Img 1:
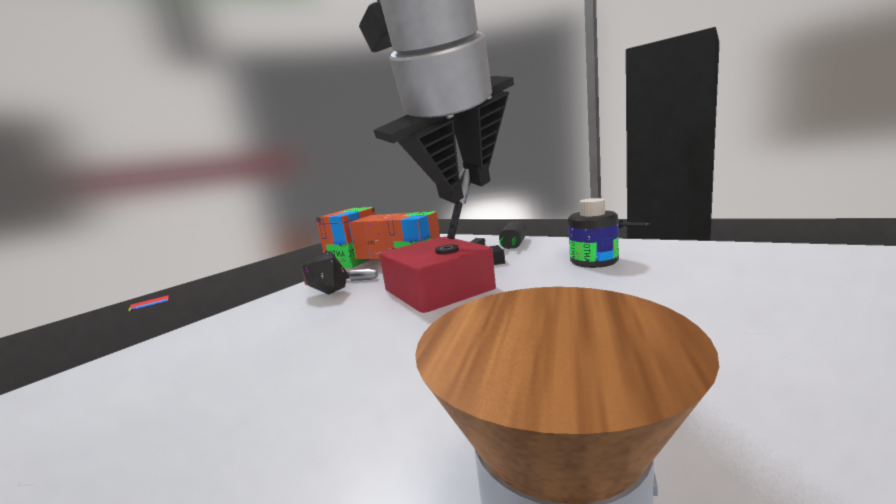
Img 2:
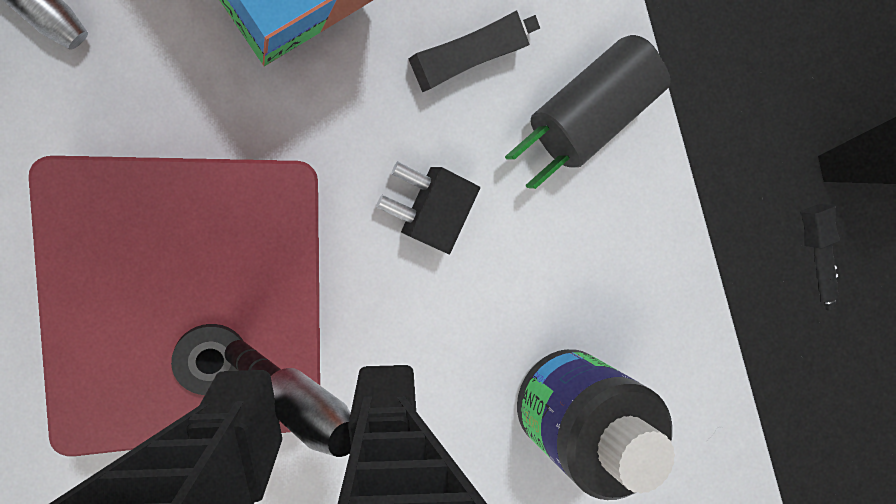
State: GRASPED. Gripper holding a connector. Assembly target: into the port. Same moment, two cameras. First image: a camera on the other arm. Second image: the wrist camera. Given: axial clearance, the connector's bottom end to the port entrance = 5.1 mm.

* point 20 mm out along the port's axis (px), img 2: [203, 387]
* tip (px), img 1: [450, 238]
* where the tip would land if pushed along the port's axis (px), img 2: [236, 345]
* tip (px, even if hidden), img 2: [235, 350]
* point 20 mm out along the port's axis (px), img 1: [443, 222]
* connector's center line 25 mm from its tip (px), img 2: [275, 383]
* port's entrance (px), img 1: [446, 247]
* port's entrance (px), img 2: [209, 361]
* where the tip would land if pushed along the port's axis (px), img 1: [451, 245]
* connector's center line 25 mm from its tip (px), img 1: [457, 208]
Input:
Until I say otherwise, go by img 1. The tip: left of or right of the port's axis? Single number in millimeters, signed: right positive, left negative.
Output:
3.9
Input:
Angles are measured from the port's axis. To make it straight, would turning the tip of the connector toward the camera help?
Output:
No
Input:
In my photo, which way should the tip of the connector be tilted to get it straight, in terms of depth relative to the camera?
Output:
Away from the camera
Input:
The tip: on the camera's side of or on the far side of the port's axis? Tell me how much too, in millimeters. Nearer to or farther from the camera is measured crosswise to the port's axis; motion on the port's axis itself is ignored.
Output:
6.6 mm to the far side
